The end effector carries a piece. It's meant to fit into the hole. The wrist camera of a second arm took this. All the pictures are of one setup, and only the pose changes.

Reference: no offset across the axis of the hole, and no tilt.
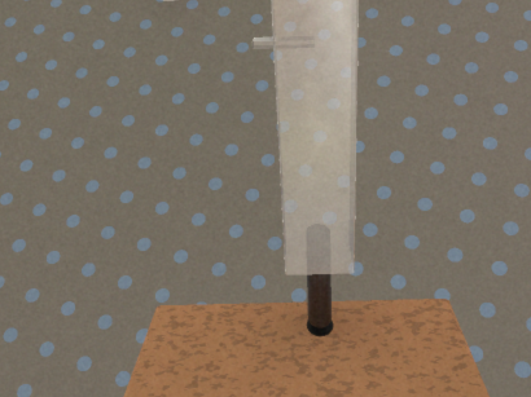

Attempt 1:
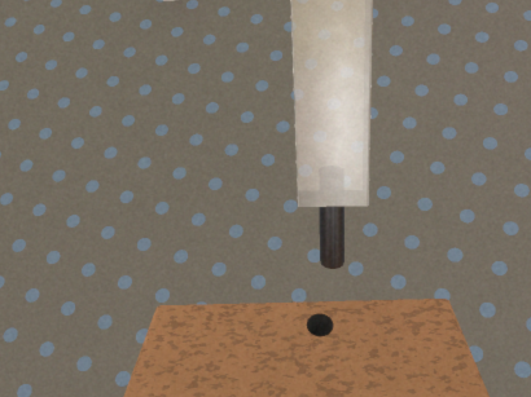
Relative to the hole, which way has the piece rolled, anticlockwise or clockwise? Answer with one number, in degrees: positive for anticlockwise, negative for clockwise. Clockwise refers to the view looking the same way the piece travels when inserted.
0
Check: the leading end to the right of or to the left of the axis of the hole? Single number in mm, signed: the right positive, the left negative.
1.4
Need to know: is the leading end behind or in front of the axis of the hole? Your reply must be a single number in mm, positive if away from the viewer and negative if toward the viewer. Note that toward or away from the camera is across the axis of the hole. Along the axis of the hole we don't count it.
-1.7
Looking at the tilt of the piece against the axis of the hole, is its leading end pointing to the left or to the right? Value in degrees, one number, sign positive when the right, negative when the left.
0

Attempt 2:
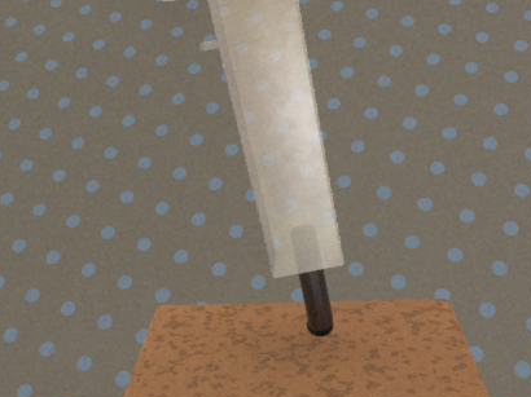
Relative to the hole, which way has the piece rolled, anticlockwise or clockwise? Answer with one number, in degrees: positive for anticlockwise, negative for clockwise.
0
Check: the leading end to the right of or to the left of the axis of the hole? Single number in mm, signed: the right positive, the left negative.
0.1
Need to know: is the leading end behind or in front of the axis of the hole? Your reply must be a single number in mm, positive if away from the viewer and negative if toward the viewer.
-4.3
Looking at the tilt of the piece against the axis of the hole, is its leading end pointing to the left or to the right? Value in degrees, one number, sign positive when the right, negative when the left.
10

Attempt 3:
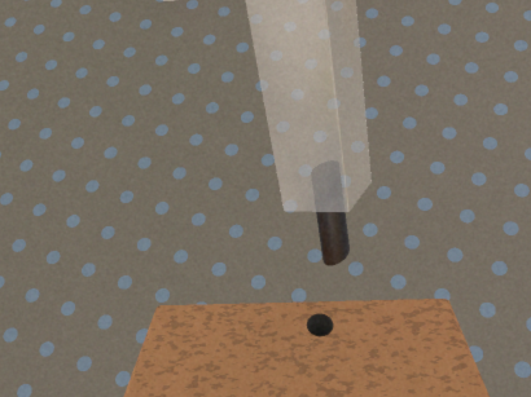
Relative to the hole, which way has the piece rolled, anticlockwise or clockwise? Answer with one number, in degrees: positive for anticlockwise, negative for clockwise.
-21
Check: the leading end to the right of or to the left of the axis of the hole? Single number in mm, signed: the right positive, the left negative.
1.9
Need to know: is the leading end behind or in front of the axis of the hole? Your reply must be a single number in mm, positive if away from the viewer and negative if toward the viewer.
0.0
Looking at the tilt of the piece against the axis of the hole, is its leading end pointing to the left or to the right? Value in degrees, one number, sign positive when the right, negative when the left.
6

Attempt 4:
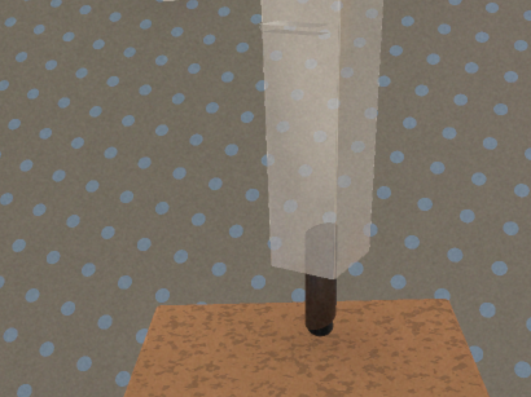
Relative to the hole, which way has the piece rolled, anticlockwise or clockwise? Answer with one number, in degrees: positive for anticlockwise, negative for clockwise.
-29
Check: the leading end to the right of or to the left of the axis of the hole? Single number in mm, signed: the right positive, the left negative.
0.1
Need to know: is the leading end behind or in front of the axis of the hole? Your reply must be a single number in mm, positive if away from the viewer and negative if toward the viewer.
-3.9
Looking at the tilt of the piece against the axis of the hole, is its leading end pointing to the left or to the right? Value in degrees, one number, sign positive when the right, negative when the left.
-2

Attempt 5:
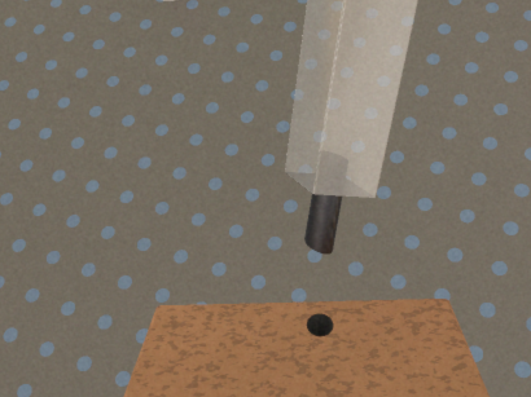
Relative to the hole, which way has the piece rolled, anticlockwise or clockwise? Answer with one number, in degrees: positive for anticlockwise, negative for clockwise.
21
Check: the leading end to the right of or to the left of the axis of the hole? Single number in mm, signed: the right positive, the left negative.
0.0
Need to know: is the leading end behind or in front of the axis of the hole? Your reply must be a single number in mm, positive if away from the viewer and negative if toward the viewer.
0.1
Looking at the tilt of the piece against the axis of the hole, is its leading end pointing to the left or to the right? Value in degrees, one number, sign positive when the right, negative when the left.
-10
